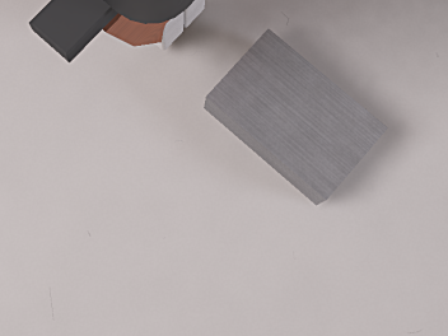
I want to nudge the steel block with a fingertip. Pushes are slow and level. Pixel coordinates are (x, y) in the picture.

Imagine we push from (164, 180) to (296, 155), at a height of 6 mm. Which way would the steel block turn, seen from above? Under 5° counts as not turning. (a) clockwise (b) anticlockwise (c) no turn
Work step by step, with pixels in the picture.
In the picture, it goes mostly right.
The center of mass is at (292, 117).
The push's line passes below the center of mass.
Pushing right, below the center of mass, turns it counterclockwise.
Answer: b
